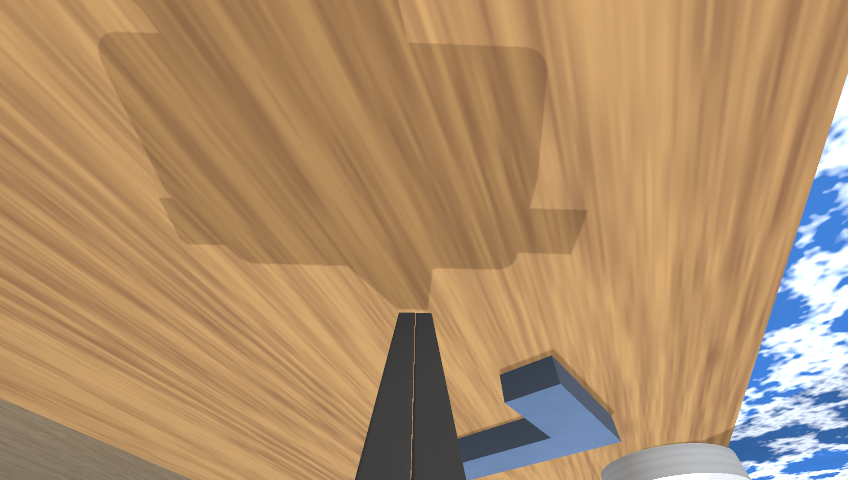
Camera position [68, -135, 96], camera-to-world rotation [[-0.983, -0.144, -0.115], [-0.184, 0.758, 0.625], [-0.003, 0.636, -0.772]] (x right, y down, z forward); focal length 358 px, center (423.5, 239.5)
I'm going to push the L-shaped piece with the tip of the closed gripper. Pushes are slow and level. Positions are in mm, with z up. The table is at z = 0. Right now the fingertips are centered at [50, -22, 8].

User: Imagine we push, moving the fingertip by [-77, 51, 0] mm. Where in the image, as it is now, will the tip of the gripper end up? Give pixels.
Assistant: [548, 401]

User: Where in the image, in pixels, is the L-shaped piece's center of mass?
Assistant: [524, 433]

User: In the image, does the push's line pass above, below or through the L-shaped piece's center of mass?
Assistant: Above it

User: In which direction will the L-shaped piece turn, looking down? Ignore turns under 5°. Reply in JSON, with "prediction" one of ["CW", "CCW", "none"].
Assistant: {"prediction": "CW"}

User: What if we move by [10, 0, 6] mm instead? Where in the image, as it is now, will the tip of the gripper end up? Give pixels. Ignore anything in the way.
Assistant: [388, 331]

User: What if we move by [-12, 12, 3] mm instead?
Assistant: [438, 348]
